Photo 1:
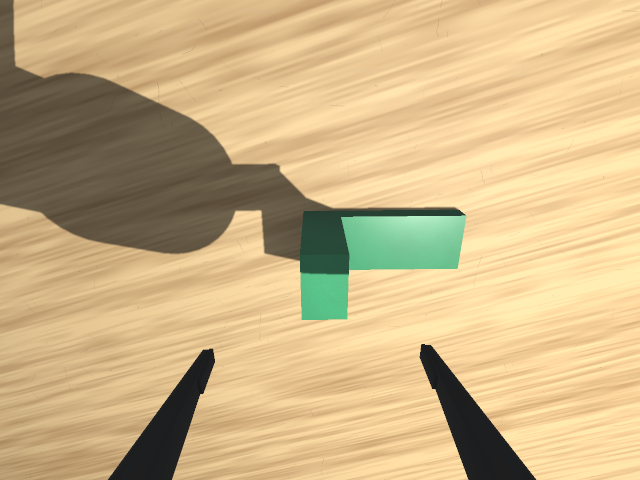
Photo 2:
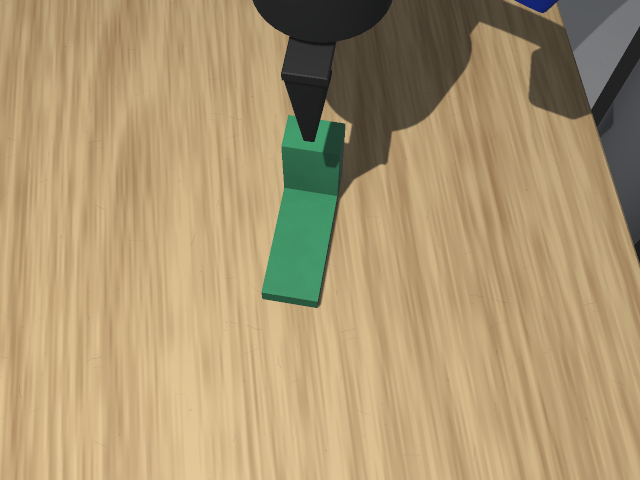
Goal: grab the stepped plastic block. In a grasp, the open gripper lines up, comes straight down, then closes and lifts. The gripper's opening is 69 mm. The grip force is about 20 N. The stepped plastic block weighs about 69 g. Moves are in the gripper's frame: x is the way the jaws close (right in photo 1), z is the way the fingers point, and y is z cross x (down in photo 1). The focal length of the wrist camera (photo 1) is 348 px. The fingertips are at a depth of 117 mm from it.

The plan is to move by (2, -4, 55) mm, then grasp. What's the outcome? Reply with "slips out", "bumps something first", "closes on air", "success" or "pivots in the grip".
success

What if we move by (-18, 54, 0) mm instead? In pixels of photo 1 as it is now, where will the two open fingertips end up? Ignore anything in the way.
(185, 465) and (360, 461)

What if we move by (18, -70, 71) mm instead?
(276, 119) and (431, 117)
